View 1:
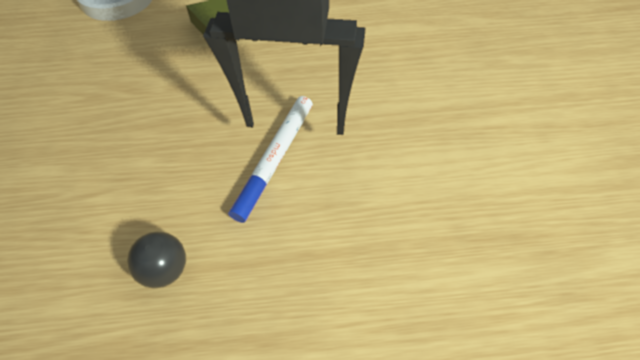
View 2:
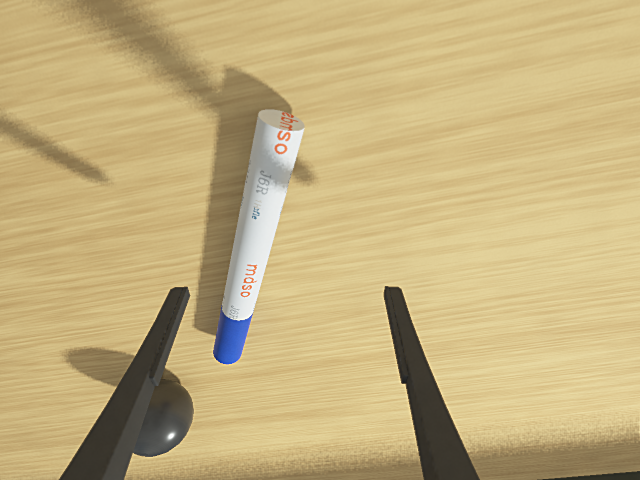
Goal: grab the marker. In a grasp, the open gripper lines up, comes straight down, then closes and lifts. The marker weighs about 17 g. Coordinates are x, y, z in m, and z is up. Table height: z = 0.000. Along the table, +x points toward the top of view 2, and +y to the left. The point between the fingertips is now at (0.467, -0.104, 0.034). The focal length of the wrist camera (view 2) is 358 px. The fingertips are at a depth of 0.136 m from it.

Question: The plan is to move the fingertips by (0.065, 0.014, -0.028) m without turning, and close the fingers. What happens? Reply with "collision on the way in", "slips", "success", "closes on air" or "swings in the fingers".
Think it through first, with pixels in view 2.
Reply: Open fingertips: (121, 90) and (349, 91)
Their height above the table: 0.006 m
Way in: clear.
Between the pads: nothing. They close 0.004 m to the side of it.
Answer: closes on air
